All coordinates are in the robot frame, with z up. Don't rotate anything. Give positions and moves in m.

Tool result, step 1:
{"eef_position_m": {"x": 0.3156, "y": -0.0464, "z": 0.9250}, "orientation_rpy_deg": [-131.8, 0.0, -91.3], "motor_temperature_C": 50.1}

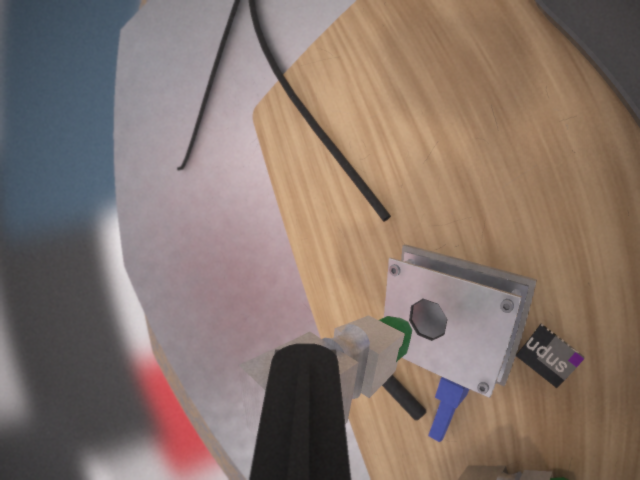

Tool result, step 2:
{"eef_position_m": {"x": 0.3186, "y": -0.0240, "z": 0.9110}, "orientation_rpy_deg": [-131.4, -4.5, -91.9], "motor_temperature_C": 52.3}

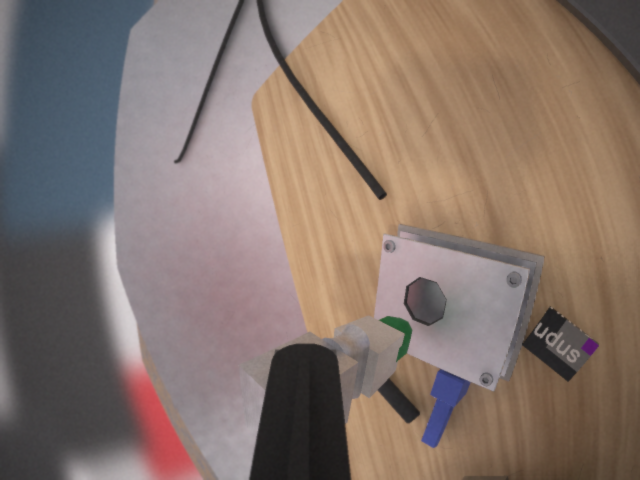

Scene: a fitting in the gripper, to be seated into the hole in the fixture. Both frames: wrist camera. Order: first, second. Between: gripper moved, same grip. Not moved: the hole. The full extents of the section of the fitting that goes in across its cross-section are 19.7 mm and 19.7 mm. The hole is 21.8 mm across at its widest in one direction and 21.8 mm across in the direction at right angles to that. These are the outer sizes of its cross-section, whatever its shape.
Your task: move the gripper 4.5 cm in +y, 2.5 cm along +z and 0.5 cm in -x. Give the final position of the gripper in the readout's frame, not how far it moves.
{"x": 0.3136, "y": 0.0210, "z": 0.9360}
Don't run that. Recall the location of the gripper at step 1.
{"x": 0.3156, "y": -0.0464, "z": 0.9250}
